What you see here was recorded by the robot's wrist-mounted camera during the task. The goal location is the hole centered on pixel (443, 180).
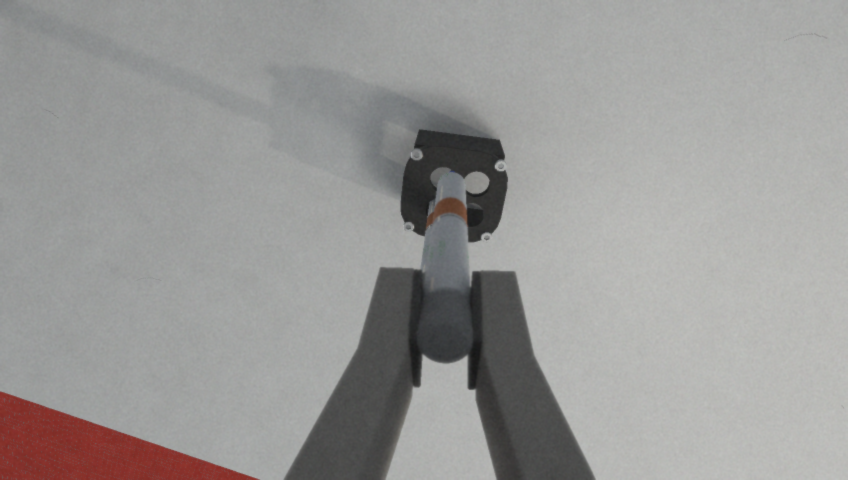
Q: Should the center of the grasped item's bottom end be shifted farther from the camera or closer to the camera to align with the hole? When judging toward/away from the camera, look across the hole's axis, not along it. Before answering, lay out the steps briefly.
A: Leading end at (452, 171), hole at (443, 180)
Gap along the axis ≈ 33.7 mm
Pushed straight in, it lands at (452, 149)
Its miss has a component of 30.9 px closer to the camera
Scale that way ≈ 1.98 px/mm
Offset = 30.9 / 1.98 = 15.6 mm
=> Farther
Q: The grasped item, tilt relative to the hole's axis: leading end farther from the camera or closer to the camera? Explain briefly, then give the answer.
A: If it were straight, the grasped item would be seen about 18° from end-on
It's seen about 15° from end-on
Its back end leans 18 - 15 = 3° closer to the camera, so its leading end points farther from the camera
=> Farther
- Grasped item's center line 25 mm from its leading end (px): (451, 189)
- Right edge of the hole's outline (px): (456, 180)
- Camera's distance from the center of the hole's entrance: 23.5 cm
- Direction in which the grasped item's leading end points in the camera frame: [0.08, -0.39, 0.92]
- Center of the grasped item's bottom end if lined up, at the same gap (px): (441, 205)
